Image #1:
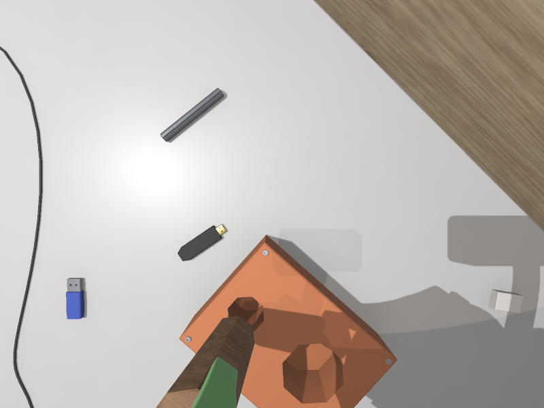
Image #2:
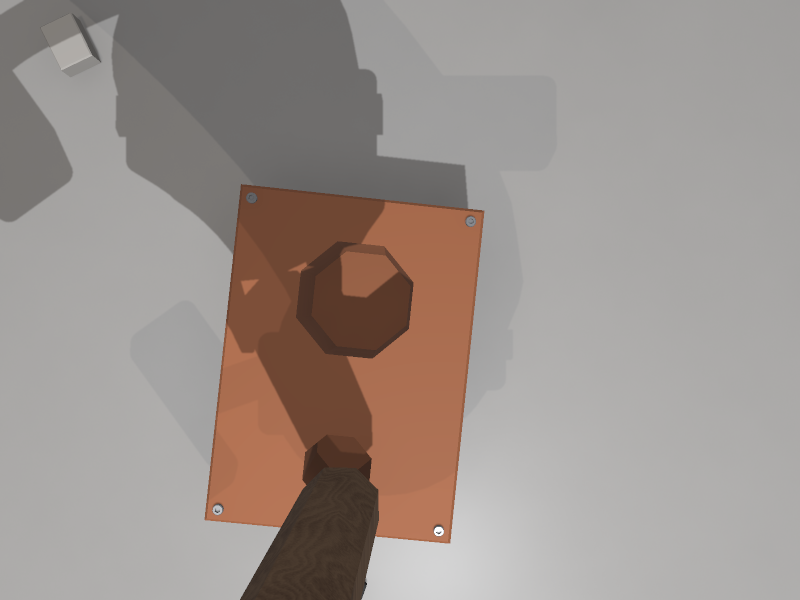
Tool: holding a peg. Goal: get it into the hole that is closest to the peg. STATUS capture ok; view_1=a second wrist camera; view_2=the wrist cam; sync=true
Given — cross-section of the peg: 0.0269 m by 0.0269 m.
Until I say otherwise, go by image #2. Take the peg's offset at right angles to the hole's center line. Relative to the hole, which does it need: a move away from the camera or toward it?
toward
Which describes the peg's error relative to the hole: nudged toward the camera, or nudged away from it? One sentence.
It's nudged away from the camera.
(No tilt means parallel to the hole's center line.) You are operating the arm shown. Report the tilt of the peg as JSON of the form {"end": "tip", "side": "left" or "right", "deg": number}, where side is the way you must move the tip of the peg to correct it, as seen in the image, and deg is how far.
{"end": "tip", "side": "left", "deg": 3}
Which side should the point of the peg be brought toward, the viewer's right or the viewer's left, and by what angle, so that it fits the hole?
The viewer's left, 3°
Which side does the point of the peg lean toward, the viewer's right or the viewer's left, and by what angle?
The viewer's right, 3°
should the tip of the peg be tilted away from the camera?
yes
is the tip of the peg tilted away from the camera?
no
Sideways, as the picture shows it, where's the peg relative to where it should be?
Too far right
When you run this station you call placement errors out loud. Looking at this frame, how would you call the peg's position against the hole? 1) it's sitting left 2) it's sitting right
2
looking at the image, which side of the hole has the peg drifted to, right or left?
right
